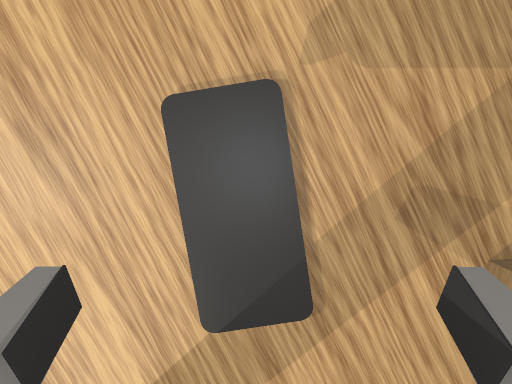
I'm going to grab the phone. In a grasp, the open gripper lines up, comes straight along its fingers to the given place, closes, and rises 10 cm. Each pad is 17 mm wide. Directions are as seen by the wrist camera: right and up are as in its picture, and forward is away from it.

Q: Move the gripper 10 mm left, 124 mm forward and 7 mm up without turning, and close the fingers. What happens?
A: It's held firmly, and lifts cleanly.

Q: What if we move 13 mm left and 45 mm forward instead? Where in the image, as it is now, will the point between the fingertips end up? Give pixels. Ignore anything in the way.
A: (227, 256)

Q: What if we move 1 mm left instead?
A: (254, 286)
